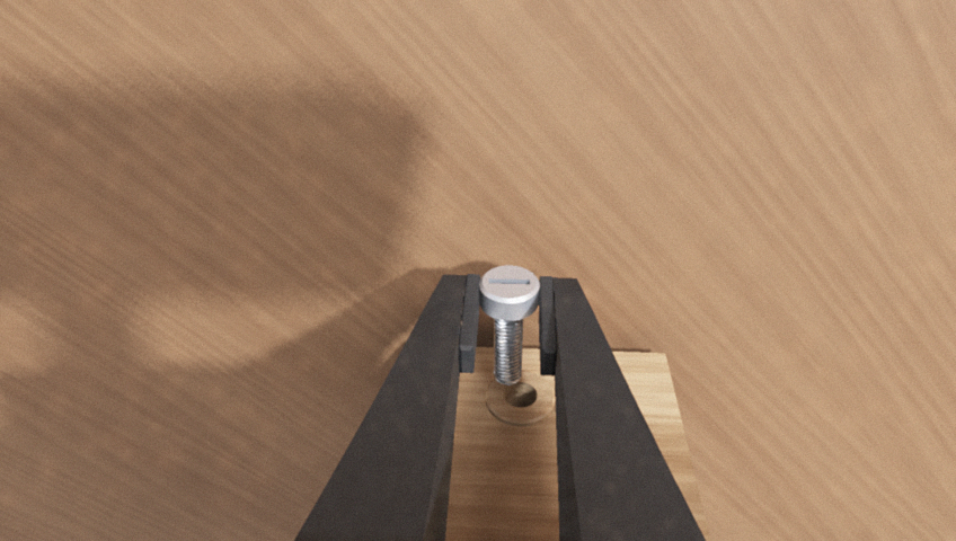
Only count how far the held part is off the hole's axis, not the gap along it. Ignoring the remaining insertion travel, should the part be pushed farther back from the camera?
No.

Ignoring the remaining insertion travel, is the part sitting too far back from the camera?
Yes.

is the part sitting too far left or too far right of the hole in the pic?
too far left
